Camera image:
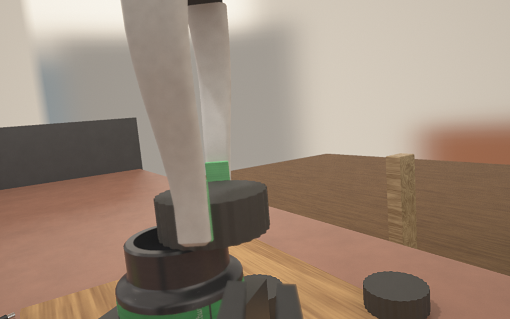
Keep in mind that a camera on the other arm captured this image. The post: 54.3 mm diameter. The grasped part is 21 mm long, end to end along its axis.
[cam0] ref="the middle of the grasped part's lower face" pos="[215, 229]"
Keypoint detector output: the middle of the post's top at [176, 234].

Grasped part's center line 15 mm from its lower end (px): [212, 202]
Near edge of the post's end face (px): [175, 252]
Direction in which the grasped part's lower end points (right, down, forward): [0.08, 0.99, 0.12]
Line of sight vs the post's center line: 72 degrees
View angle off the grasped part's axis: 72 degrees
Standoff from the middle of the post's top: 1.0 mm
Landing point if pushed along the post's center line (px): [215, 231]
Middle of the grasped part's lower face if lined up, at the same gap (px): [176, 232]
